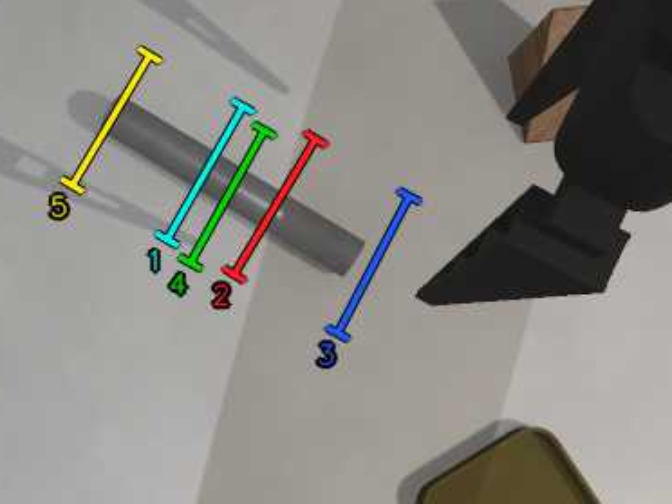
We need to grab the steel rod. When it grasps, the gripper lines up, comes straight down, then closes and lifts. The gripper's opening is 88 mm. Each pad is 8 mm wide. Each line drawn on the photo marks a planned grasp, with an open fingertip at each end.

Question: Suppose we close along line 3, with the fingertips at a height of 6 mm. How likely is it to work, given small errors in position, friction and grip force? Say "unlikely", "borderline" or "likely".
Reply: unlikely
